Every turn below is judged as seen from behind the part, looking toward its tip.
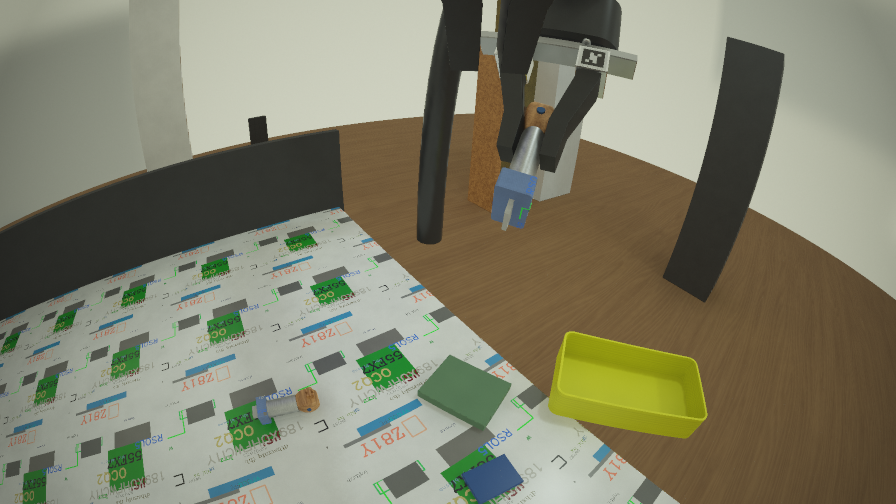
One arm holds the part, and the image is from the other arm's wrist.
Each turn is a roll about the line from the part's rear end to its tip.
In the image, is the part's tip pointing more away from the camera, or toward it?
Toward

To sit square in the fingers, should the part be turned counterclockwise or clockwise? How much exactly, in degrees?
8 deg clockwise
